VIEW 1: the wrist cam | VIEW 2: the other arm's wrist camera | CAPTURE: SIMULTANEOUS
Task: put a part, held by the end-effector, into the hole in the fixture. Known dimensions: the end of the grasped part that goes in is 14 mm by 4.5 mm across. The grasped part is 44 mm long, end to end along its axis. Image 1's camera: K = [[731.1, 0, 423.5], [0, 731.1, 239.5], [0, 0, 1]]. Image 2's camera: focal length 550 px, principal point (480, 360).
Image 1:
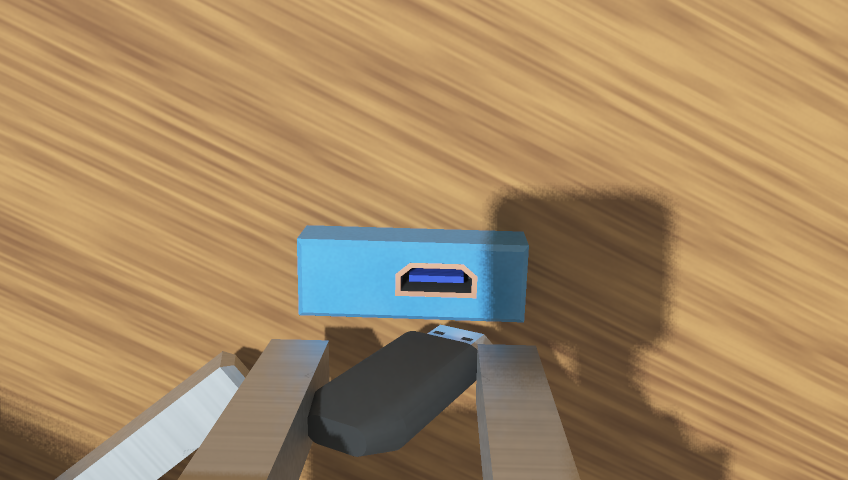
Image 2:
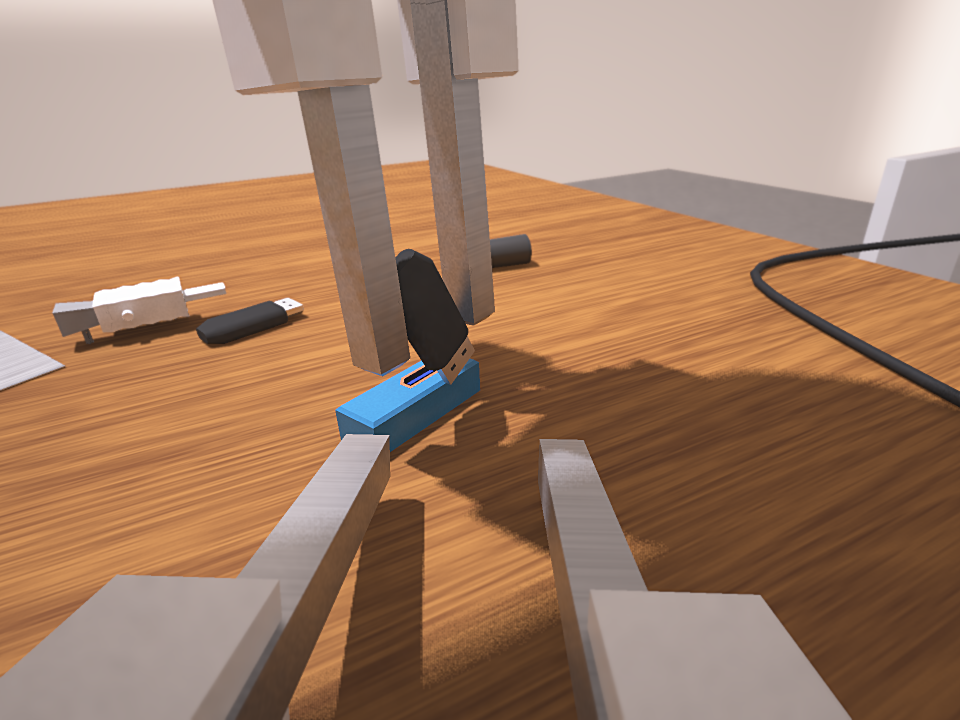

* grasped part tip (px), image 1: (462, 339)
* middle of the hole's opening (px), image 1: (436, 280)
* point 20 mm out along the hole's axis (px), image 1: (434, 316)
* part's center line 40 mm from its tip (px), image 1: (348, 425)
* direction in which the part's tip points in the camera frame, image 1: [0.49, -0.22, 0.84]
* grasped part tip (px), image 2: (458, 366)
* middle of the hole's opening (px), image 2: (421, 374)
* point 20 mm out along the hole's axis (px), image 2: (415, 317)
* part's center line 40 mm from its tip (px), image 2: (404, 274)
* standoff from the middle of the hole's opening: 3.9 mm
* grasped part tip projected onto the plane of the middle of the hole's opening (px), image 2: (458, 376)
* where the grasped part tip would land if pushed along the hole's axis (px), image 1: (461, 331)
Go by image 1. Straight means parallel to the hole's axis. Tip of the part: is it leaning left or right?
Right.
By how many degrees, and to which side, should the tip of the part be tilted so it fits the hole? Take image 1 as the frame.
27° to the left
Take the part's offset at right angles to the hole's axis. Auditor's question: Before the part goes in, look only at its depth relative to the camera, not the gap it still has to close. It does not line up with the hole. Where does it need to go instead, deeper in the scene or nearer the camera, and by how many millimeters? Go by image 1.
Nearer the camera, 11.3 mm
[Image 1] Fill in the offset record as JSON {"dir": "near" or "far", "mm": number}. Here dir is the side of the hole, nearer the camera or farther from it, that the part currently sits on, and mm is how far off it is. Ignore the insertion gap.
{"dir": "far", "mm": 11.3}
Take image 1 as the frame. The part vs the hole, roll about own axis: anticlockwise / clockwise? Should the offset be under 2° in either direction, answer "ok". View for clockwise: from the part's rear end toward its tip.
ok
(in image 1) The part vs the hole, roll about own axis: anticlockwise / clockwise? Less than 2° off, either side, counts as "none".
none
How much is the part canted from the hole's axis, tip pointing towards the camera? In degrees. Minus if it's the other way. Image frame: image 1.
-1
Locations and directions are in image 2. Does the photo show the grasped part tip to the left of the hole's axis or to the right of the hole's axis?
right
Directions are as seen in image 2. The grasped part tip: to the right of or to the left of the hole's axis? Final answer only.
right
